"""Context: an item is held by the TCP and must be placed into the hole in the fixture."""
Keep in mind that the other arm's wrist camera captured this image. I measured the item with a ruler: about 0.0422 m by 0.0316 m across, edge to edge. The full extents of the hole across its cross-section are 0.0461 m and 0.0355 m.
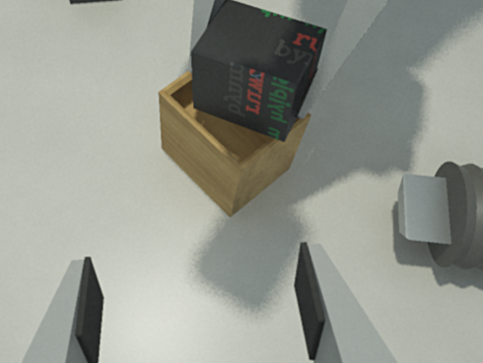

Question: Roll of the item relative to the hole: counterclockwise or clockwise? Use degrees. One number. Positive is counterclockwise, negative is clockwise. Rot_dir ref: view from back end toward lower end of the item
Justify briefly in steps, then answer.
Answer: Across its lower end, its midline runs from [210, 84] to [296, 115]
Matched to the hole, that would run from [220, 74] to [286, 127]
So it's rolled about 22° counterclockwise
Answer: +22
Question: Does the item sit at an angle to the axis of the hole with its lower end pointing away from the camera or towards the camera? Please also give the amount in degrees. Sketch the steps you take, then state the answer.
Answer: If it were straight, the item would be seen about 37° from end-on
It's seen about 41° from end-on
Its back end leans 41 - 37 = 4° away from the camera, so its lower end points towards the camera
Answer: Towards, 4°
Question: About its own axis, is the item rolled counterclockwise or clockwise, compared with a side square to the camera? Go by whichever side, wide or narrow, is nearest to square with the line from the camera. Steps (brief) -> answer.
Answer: Across its lower end, its midline runs from [210, 84] to [296, 115]
Square to the camera, that would run from [206, 96] to [299, 103]
So it's rolled about 19° clockwise
Answer: Clockwise
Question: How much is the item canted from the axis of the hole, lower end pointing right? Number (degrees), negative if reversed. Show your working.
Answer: Lower end at [252, 99]
30 mm back along its center line: [258, 47]
If it were straight, that would be at [263, 51]
The difference has a component of 5.4 px left
At about 2.62 px/mm, that's 5.4 / 2.62 = 2.1 mm
Its back end leans asin(2.1 / 30) = 4° that way, so its lower end points right
Answer: +4
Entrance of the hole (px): [234, 103]
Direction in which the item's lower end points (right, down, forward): [0.05, 0.44, 0.90]
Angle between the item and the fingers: 40°
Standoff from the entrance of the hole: 2.9 mm
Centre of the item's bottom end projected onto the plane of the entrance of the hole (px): [251, 103]
